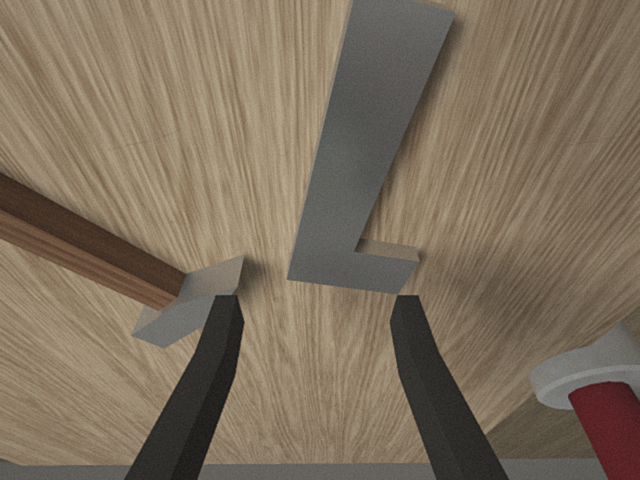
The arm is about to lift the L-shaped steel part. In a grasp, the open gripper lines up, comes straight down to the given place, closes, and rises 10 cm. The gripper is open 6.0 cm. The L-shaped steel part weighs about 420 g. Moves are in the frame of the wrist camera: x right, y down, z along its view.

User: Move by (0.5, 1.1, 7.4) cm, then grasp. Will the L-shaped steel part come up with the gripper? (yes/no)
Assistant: no

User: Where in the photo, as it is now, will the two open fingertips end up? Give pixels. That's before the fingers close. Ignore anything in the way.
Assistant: (277, 302) and (374, 302)

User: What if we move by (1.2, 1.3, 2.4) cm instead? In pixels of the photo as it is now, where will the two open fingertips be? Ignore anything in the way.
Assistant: (279, 326) and (406, 326)

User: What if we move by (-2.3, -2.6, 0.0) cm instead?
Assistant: (183, 244) and (335, 244)

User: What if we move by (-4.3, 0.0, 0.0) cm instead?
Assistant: (133, 309) and (285, 309)

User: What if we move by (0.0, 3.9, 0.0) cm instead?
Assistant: (241, 407) and (392, 406)

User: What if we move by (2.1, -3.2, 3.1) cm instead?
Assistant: (298, 231) and (421, 231)

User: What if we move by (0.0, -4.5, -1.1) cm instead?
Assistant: (232, 191) and (398, 192)
